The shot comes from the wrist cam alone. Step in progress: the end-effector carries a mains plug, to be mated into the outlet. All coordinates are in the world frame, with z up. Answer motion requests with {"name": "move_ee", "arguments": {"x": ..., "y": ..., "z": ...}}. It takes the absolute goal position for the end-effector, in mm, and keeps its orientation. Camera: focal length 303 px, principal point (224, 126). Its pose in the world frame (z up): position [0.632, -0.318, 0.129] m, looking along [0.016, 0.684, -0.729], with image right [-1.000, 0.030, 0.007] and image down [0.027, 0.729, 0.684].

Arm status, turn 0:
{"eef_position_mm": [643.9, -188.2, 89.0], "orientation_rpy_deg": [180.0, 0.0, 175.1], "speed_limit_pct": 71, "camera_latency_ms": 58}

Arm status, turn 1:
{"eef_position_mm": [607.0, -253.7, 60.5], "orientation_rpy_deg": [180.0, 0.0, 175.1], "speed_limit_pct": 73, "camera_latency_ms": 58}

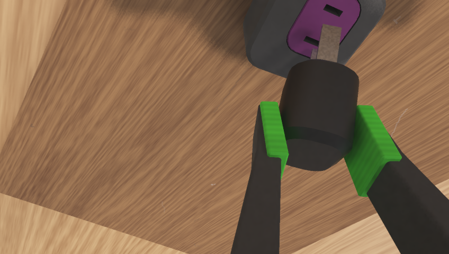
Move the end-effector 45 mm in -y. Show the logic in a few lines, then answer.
Now at [607.0, -253.7, 60.5]
Move by [0.0, -45.0, 0.0]
x: 607.0 + 0.0 = 607.0
y: -253.7 - 45.0 = -298.7
z: 60.5 + 0.0 = 60.5
Answer: {"name": "move_ee", "arguments": {"x": 607.0, "y": -298.7, "z": 60.5}}
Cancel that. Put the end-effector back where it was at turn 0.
{"name": "move_ee", "arguments": {"x": 643.9, "y": -188.2, "z": 89.0}}
